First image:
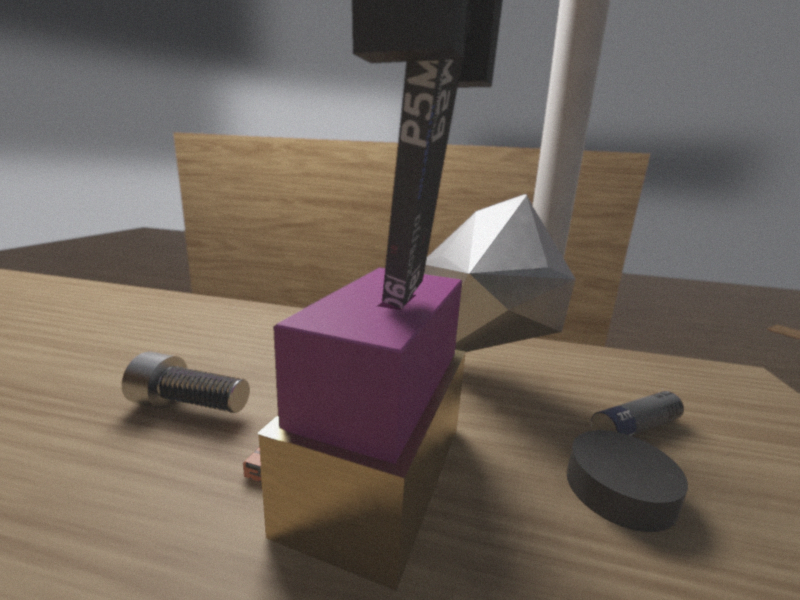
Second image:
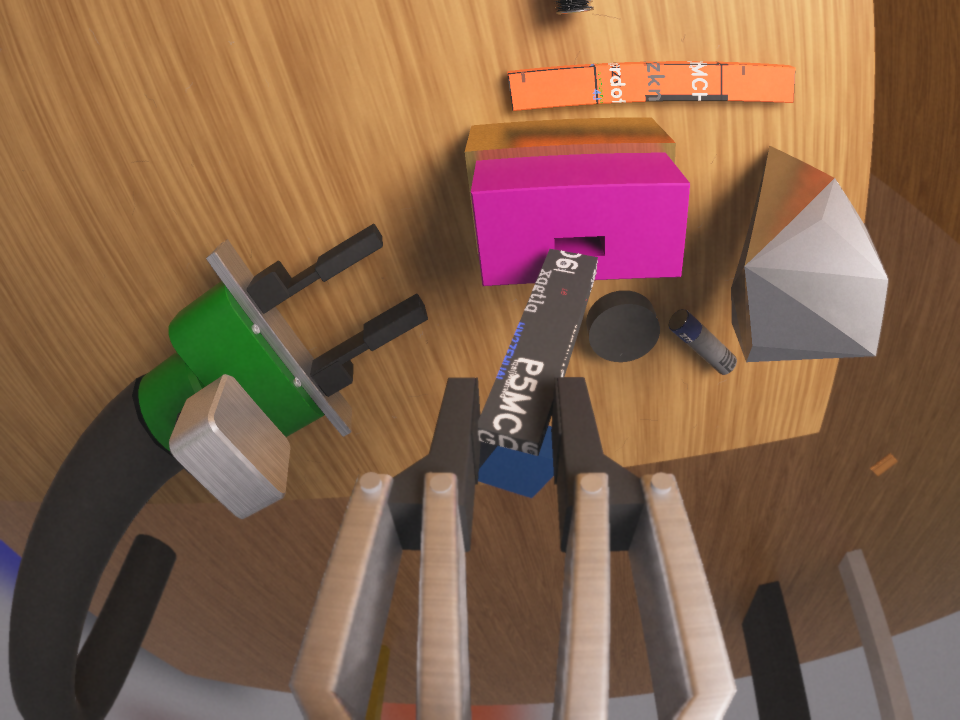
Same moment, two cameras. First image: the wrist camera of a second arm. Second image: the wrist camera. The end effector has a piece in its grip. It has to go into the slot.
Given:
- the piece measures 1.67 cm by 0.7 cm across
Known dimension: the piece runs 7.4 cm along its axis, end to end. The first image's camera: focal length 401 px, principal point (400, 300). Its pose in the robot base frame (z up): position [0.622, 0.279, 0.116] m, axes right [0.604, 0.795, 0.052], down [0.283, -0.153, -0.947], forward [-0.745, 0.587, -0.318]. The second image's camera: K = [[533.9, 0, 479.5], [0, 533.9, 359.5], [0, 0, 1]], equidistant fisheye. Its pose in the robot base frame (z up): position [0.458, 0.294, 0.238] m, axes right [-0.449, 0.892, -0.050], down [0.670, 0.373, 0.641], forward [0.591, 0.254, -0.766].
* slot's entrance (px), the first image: (397, 300)
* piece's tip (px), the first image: (403, 291)
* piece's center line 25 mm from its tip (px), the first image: (413, 221)
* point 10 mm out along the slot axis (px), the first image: (399, 271)
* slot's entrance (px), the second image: (579, 247)
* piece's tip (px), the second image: (573, 260)
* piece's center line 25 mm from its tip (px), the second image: (555, 310)
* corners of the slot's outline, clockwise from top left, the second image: (554, 238), (605, 235), (604, 255), (554, 258)
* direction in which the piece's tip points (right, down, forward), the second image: [0.34, -0.75, 0.57]
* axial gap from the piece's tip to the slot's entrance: 4 mm
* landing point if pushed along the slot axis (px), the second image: (572, 254)
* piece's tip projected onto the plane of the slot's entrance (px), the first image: (402, 304)
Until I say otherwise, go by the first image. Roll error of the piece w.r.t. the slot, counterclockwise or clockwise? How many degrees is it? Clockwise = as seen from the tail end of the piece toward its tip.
3.5° clockwise
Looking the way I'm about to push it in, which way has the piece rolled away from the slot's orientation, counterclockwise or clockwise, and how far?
Clockwise, 3.5°.
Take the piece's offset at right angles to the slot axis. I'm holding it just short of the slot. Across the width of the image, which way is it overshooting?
To the right.
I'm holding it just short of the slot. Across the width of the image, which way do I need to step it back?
To the left.
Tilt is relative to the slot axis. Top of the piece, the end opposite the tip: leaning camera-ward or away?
Camera-ward
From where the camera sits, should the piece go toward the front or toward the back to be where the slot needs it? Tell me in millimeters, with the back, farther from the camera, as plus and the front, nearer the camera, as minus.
+3 mm
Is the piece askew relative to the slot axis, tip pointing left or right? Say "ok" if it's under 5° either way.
ok
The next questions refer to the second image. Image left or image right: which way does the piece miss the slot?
Image left
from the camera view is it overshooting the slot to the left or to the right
to the left
